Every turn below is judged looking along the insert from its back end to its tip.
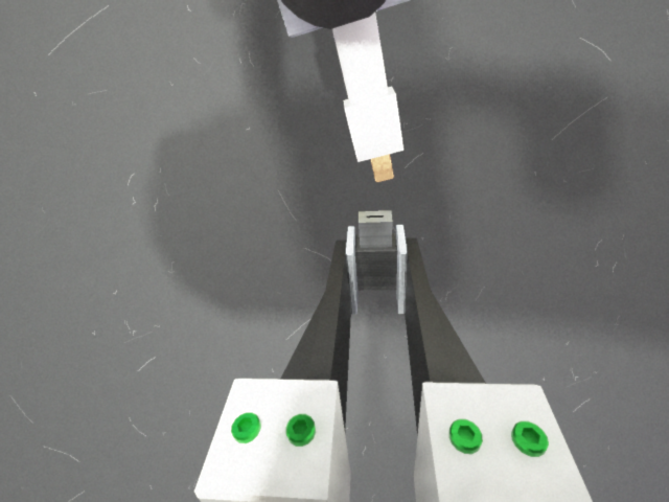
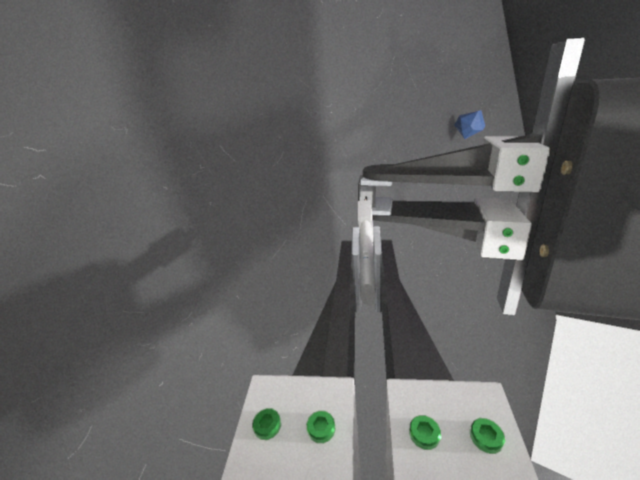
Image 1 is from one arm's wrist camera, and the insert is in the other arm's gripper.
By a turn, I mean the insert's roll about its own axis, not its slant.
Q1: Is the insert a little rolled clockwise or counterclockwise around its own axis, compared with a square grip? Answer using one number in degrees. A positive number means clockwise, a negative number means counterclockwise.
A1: -4
